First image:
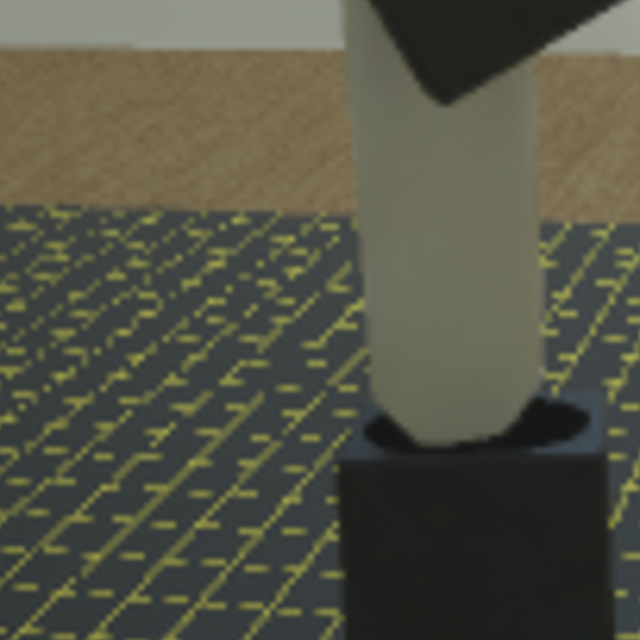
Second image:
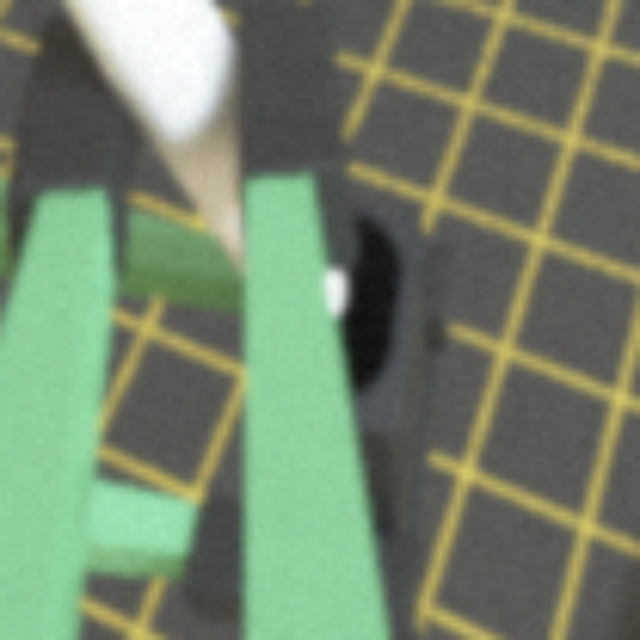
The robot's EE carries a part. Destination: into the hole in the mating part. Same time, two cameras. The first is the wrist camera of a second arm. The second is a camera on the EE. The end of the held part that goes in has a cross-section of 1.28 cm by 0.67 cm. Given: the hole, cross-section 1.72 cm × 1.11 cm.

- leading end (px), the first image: (461, 425)
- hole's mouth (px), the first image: (477, 424)
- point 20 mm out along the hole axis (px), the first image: (466, 169)
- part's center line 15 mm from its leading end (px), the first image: (451, 252)
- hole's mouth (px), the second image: (338, 302)
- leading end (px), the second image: (318, 283)
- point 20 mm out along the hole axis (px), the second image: (330, 198)
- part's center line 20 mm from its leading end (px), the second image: (249, 175)
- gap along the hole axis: 0.8 mm
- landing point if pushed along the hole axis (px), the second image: (319, 286)
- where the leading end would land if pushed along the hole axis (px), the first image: (461, 435)
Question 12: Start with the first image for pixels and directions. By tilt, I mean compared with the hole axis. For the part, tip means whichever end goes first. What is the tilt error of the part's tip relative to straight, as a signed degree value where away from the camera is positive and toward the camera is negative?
+16°
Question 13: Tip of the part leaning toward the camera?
No
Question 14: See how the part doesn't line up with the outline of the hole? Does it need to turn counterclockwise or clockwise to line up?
clockwise
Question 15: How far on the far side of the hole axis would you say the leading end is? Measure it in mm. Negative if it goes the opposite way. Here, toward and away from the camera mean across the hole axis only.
-1.9
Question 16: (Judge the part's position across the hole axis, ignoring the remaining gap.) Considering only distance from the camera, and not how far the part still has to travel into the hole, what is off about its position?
It is too close to the camera
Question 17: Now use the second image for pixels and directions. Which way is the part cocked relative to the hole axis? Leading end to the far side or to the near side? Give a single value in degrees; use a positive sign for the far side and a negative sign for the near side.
-3
